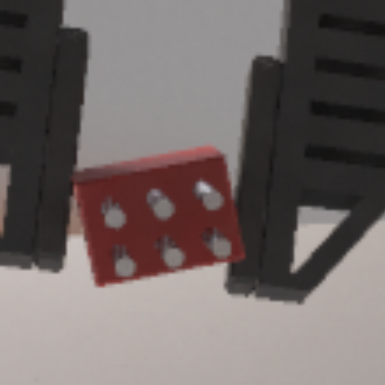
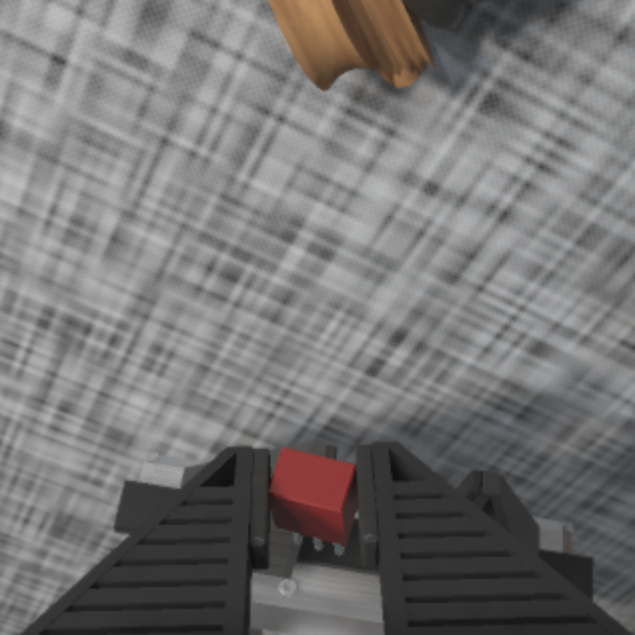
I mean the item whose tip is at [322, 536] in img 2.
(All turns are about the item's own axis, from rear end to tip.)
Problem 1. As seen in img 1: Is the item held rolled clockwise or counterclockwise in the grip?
Counterclockwise
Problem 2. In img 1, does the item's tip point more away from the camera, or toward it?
Toward
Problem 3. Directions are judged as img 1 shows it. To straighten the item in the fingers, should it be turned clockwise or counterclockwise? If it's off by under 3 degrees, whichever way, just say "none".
Clockwise
